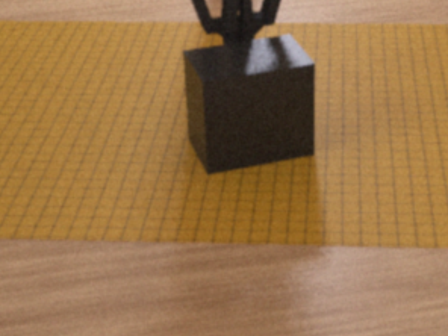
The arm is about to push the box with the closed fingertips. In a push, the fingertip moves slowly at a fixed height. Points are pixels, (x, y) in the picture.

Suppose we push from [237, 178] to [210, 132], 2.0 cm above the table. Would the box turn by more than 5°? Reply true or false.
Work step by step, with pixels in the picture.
In the picture, it goes mostly up.
The center of mass is at [249, 103]. Projected to the push's height, it's at [250, 122].
The push's line passes left of the center of mass.
Pushing up, left of the center of mass, turns it clockwise.
Answer: true
